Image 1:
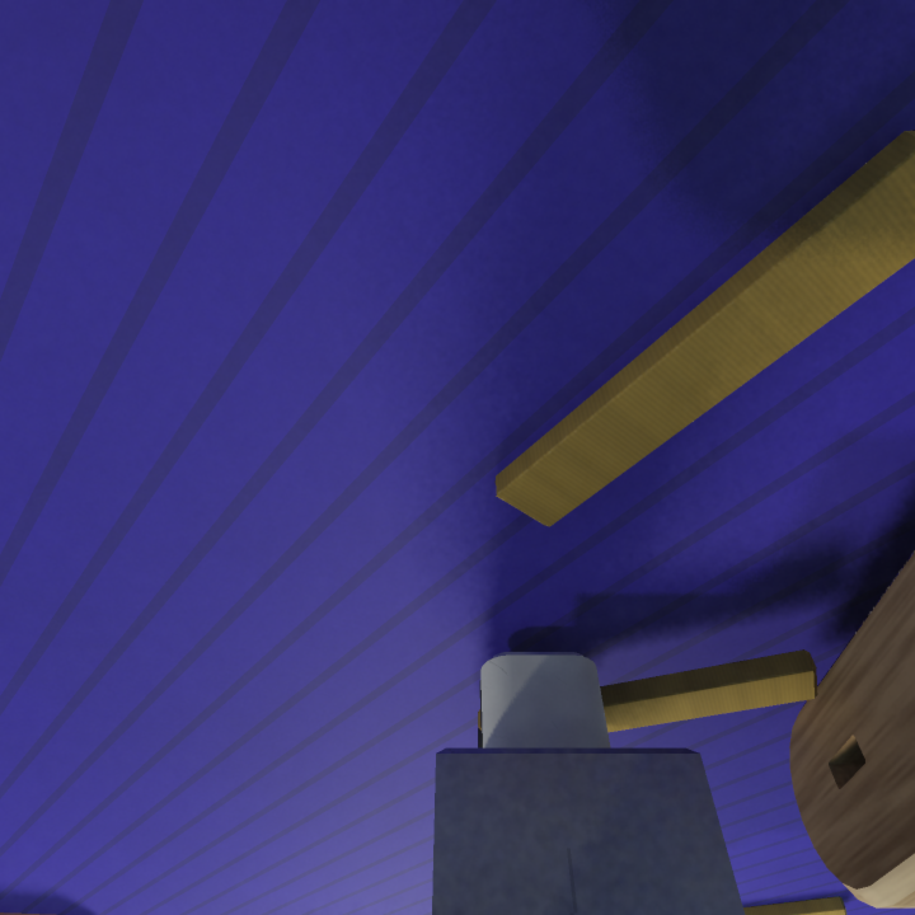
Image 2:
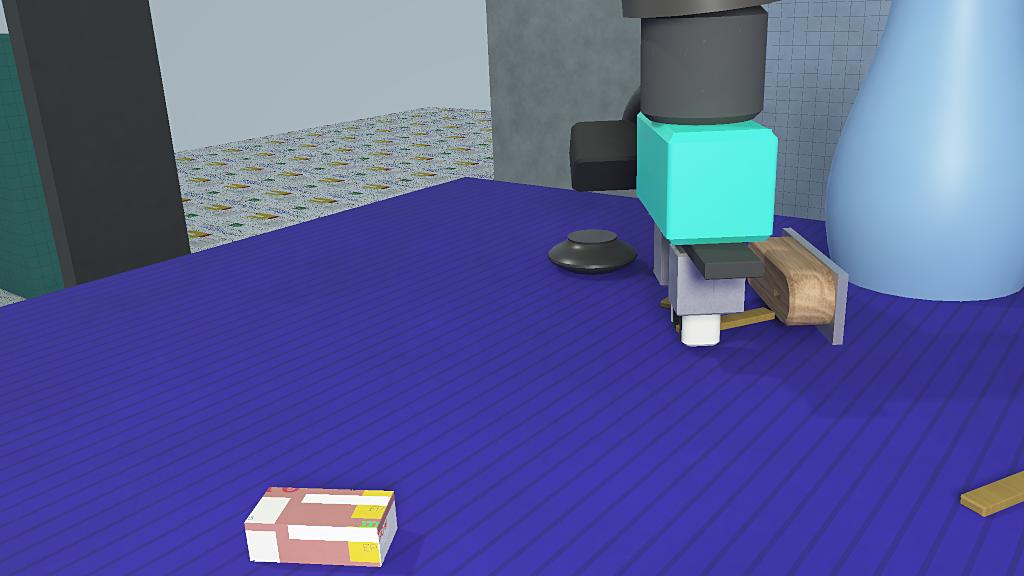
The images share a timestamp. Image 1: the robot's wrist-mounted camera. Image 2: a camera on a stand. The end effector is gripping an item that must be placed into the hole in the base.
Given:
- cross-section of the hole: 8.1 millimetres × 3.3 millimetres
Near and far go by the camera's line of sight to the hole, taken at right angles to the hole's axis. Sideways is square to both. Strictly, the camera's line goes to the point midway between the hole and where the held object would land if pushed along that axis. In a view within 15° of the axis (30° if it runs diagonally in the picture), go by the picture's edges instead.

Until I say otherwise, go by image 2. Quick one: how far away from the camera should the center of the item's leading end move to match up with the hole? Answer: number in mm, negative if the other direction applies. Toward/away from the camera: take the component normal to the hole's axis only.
-7.1

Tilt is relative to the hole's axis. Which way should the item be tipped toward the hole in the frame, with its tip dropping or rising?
dropping

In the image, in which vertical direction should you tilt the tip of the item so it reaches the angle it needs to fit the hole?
Down

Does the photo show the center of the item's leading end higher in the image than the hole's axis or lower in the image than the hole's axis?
Lower

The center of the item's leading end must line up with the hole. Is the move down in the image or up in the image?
Up

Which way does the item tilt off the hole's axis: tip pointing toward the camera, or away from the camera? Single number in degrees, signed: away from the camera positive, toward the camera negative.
20

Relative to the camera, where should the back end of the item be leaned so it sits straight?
Away from the camera

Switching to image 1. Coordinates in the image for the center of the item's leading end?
(813, 673)

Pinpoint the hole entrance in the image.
(846, 762)

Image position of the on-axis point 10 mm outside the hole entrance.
(764, 762)

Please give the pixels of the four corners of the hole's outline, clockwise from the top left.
(853, 733), (866, 762), (839, 790), (827, 763)

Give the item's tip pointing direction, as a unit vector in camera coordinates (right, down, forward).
[0.93, -0.27, -0.24]

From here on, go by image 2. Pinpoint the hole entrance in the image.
(777, 294)

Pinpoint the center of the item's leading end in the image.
(769, 312)

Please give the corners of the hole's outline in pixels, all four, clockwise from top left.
(774, 287), (780, 294), (780, 301), (774, 295)

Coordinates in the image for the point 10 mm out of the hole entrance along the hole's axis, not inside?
(753, 295)

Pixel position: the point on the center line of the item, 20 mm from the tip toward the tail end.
(730, 320)

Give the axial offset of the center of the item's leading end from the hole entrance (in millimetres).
1.4 mm

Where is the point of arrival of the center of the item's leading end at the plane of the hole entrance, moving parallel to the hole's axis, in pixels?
(773, 312)

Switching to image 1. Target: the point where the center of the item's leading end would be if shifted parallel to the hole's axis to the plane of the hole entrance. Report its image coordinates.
(825, 673)

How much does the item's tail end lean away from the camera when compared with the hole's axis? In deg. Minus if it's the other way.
19

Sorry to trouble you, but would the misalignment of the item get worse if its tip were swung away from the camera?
No
